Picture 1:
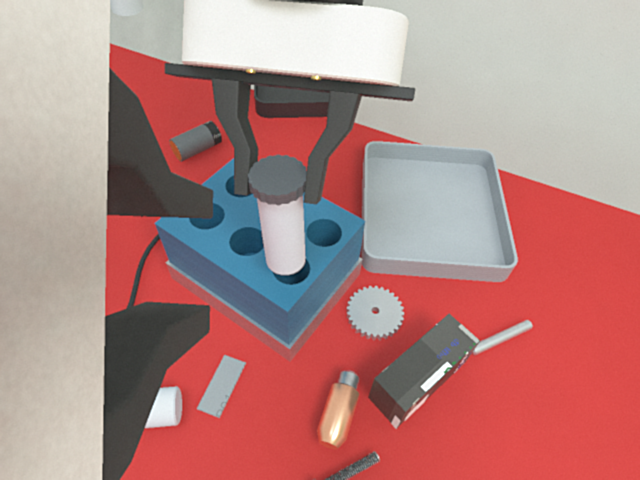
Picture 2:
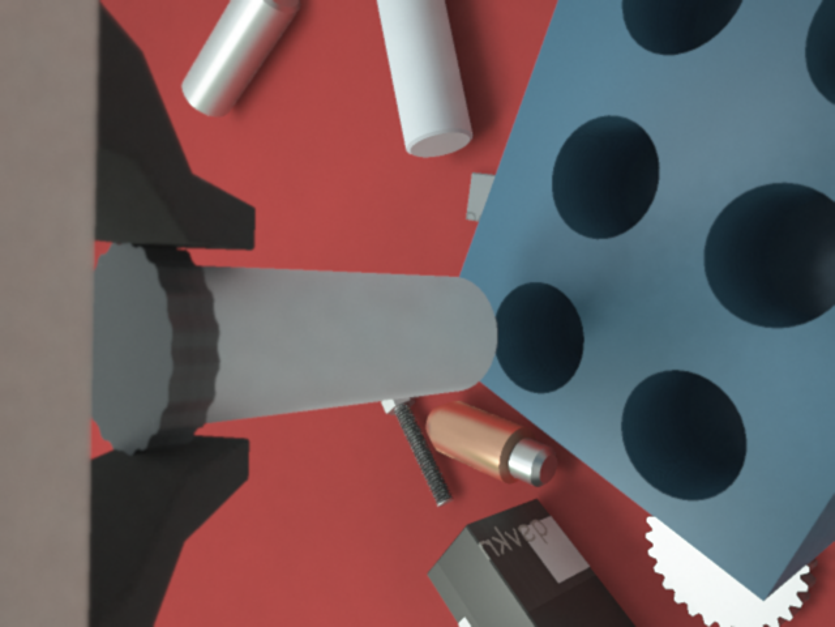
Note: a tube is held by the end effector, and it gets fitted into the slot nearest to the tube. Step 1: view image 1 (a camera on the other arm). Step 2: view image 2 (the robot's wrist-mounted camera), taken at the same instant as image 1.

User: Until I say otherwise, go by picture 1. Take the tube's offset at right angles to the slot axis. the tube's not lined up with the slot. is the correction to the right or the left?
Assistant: to the right
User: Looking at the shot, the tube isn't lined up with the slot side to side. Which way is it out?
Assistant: Left
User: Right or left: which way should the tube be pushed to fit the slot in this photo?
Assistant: It should be pushed to the right.
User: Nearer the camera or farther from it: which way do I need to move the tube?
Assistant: Farther from it.
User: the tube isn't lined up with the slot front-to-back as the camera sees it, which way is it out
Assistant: forward, toward the camera
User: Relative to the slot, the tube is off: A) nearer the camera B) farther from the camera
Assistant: A
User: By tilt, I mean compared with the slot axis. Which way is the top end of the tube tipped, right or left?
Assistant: It's tipped left.
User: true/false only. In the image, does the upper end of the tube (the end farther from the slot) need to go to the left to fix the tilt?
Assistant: false
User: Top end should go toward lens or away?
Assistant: toward
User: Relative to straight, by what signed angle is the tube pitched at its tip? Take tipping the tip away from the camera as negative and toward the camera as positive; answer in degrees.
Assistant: +2.2°
